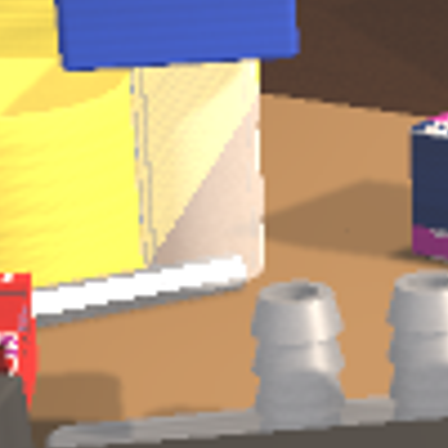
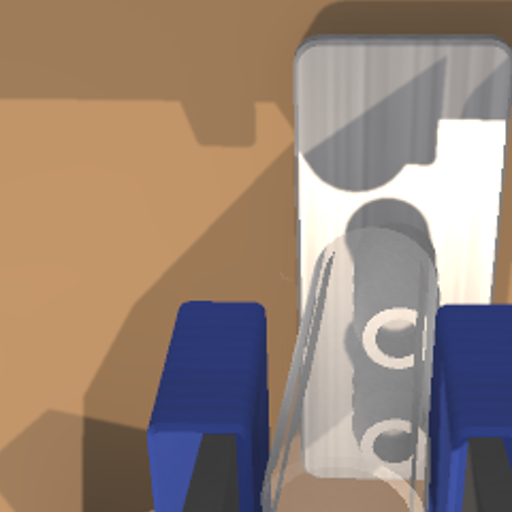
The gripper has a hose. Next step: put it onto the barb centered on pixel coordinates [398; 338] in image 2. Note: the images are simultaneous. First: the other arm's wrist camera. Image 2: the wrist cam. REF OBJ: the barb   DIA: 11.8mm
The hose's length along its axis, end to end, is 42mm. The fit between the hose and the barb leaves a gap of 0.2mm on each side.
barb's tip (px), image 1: x=295, y=292
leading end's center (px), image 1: x=204, y=268
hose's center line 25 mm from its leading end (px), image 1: x=193, y=78
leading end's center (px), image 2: x=374, y=282
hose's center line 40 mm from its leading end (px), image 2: x=344, y=504
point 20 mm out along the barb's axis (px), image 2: x=403, y=434
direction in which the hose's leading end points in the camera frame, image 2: [0.12, -0.55, 0.83]
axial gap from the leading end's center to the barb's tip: 5 mm
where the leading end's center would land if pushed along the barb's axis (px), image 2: x=374, y=261
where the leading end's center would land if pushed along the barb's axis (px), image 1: x=206, y=307

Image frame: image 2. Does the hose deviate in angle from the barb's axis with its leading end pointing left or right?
right

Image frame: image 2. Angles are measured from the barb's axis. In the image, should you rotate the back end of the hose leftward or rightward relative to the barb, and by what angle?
Rightward, 4.3°

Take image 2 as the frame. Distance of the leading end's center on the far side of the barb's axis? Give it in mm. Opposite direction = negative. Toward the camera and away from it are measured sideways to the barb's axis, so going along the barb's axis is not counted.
-11

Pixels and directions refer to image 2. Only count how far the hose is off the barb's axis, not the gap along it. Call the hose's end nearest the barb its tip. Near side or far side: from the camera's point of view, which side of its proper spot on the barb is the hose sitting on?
Near side
